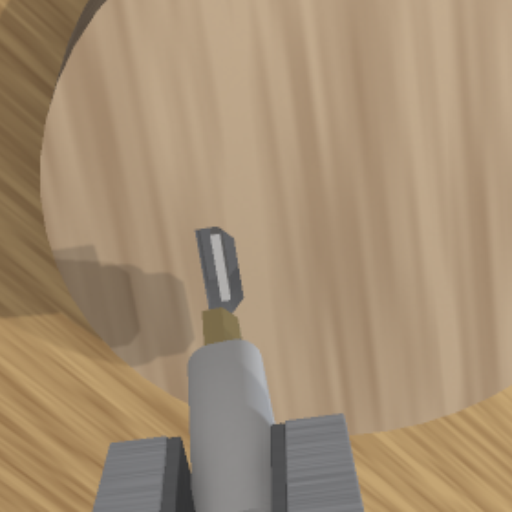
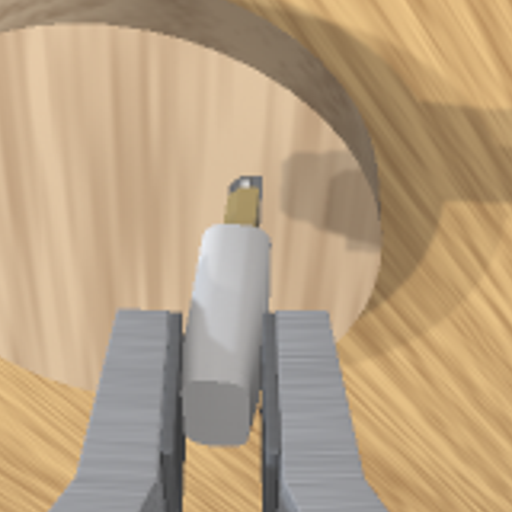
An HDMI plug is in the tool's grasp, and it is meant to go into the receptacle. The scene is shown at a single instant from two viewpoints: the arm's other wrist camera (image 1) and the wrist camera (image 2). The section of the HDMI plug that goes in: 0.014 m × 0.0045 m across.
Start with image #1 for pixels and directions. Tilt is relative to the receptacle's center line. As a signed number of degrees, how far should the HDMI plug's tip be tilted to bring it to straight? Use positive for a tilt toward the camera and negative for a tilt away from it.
+1.6°

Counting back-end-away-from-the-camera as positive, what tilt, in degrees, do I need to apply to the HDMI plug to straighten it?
1.6 degrees

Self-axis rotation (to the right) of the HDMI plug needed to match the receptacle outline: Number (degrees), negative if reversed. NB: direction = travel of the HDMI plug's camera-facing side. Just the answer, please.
2.0

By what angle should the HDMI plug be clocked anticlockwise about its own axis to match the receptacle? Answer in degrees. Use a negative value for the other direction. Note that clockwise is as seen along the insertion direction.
-2.0

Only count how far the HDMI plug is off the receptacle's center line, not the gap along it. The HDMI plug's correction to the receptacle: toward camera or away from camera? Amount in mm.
Toward camera, 6 mm.

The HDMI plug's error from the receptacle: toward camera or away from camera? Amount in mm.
Away from camera, 6 mm.
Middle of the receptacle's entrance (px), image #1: (220, 271)
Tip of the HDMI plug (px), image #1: (227, 350)
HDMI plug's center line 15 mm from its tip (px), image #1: (235, 429)
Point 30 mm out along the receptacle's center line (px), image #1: (231, 427)
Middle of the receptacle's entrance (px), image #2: (244, 210)
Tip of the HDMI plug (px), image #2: (243, 220)
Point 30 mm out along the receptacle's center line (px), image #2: (227, 356)
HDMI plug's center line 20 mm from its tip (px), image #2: (228, 324)
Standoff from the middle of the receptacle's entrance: 9 mm
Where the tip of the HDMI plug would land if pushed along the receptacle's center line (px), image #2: (247, 181)
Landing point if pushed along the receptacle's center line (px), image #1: (224, 308)

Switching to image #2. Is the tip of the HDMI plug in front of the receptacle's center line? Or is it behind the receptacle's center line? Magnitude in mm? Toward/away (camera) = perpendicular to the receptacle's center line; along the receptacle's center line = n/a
6 mm in front

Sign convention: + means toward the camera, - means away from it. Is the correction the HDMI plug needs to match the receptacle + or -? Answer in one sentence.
The correction is -.
